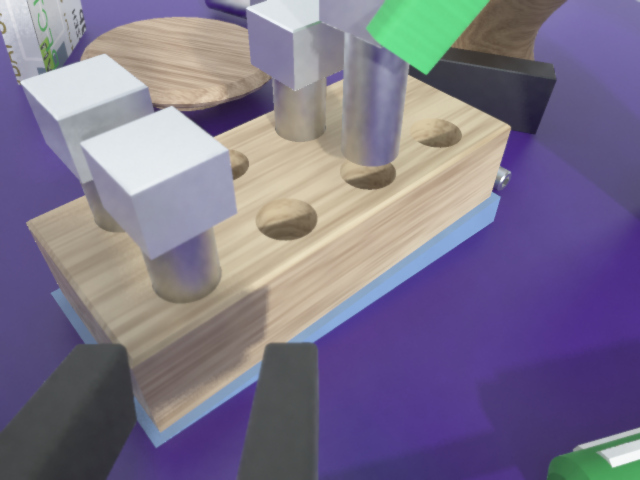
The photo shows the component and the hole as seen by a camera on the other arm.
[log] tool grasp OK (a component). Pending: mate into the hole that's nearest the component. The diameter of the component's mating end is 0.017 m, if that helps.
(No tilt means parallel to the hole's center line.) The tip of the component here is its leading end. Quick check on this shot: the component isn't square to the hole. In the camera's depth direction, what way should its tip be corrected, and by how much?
Away from the camera, 1.9°

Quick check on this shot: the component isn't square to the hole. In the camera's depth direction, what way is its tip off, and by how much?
Toward the camera, 1.9°
